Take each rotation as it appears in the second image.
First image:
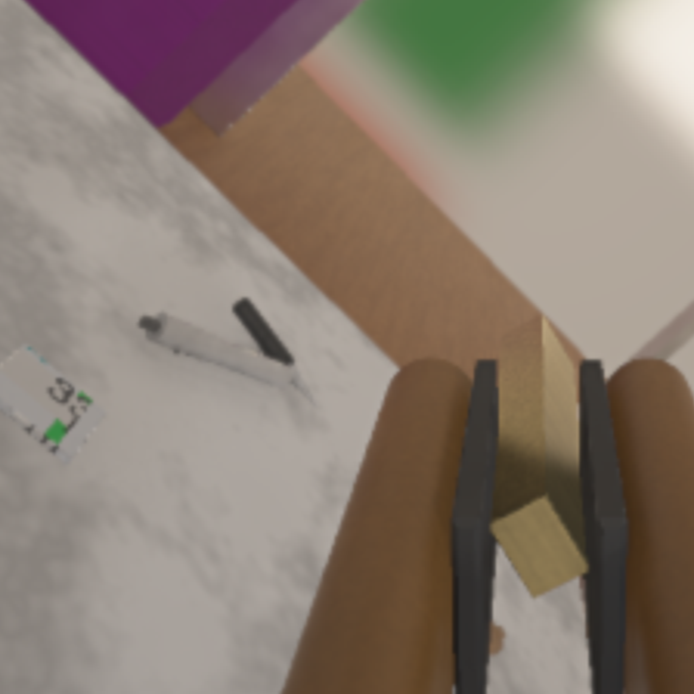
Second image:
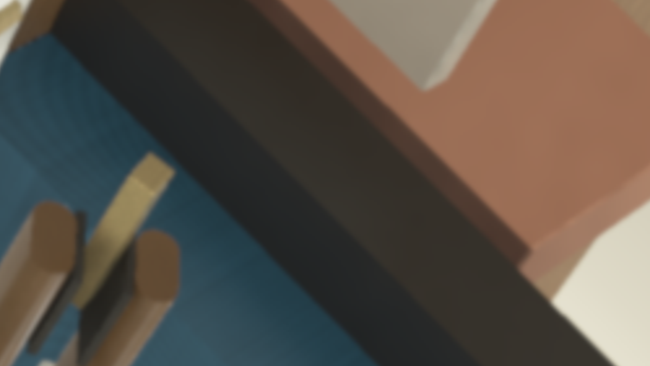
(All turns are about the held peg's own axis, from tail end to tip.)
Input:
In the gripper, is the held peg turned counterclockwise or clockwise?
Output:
Clockwise
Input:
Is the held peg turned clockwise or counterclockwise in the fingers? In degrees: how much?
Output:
29° clockwise
